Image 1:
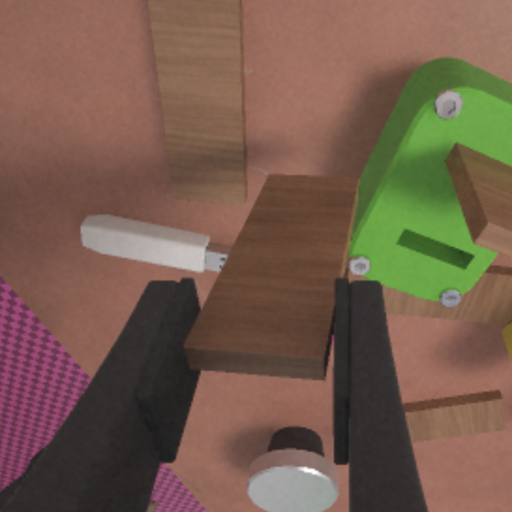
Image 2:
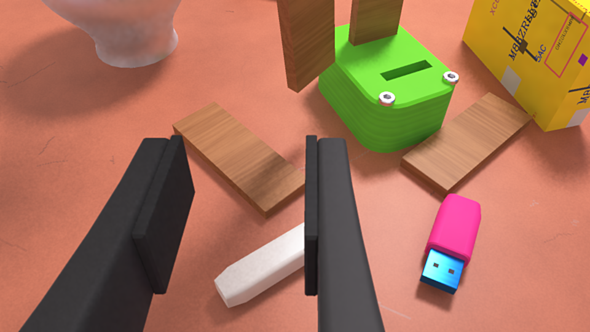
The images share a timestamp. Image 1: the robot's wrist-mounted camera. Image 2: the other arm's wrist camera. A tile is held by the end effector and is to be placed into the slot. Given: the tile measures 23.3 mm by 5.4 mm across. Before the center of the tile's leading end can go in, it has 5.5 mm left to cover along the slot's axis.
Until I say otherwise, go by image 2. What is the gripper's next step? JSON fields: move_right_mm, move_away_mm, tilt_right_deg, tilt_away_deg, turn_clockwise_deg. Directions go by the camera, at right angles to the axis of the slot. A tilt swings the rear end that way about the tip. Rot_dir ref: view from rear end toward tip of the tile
{"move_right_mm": 38.5, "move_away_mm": 17.4, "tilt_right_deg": 4, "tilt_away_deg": 5, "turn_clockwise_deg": 23}

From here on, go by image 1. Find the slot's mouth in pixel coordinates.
[435, 249]

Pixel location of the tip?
[314, 185]

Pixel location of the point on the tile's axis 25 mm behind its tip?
[297, 235]

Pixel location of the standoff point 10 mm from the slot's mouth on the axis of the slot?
[440, 269]

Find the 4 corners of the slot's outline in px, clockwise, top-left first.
[404, 228], [475, 255], [465, 269], [395, 243]

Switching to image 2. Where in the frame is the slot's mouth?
[406, 70]

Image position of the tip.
[311, 74]

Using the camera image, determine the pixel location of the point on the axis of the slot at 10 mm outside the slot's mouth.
[411, 50]

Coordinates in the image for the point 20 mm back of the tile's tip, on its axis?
[309, 33]

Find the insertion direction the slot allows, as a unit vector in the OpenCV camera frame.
[0.00, 0.66, 0.76]

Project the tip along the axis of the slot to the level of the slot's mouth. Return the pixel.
[311, 85]

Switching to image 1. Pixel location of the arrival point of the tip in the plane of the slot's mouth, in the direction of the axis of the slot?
[314, 175]

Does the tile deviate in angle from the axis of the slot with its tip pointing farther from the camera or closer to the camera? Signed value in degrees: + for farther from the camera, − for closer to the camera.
+2

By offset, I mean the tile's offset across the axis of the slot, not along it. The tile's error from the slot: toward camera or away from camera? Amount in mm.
Toward camera, 27.9 mm.

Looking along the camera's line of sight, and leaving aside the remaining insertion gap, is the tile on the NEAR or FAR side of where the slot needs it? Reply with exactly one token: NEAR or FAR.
NEAR
